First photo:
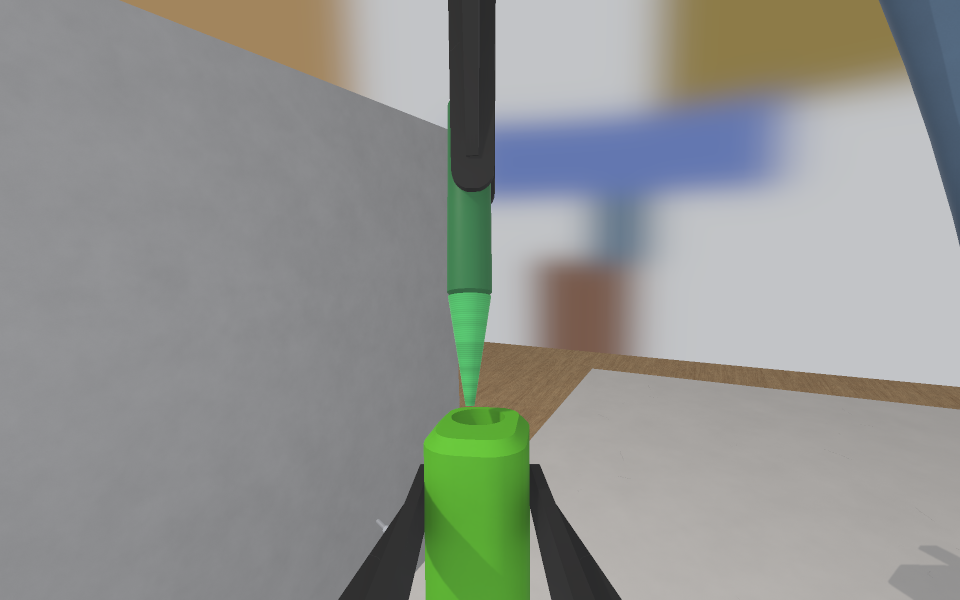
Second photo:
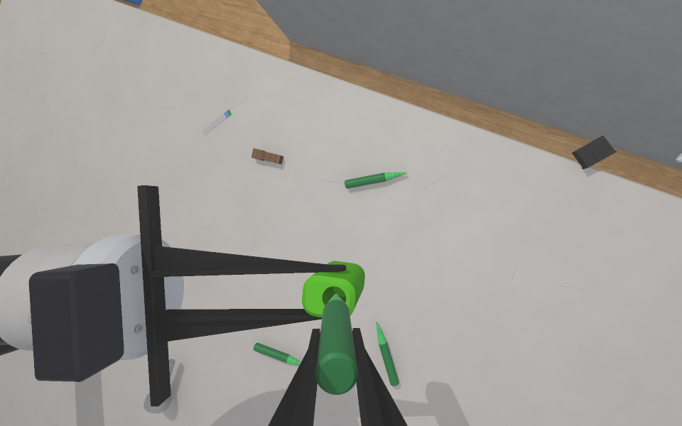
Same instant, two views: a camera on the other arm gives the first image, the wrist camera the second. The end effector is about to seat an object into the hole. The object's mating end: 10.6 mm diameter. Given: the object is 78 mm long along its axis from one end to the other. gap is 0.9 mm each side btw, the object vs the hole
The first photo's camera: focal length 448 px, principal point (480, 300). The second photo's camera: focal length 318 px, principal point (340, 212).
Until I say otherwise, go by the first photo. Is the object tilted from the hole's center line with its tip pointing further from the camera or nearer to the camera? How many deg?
nearer, 12°
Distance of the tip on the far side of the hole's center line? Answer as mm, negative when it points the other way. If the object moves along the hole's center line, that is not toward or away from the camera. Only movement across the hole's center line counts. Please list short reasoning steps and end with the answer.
The first photo: tip at (470, 405), hole at (478, 416)
The second photo: tip at (335, 295), hole at (334, 298)
Let g be the gap along the axis, d the offset away from the first photo's camera, and s the offset to the right in the first photo
s ≈ -1.9 mm
In the first photo it looks 2.5 mm out along the axis: 0.96 g + 0.29 d = 2.5
In the second photo it looks 0.0 mm across the axis (right is positive): 0.77 d + 0.63 s = 0.0
Solving: g = 2.1 mm, d = 1.6 mm
=> 1.6
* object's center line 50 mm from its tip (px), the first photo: (469, 202)
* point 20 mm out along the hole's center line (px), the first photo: (477, 330)
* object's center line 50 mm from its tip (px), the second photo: (336, 334)
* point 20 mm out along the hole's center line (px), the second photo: (325, 311)
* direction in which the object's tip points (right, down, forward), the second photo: [-0.02, 0.00, 1.00]
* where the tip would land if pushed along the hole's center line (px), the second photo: (336, 294)
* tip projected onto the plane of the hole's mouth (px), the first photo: (470, 414)
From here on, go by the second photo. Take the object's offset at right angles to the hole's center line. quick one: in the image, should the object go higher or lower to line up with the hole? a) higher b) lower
b
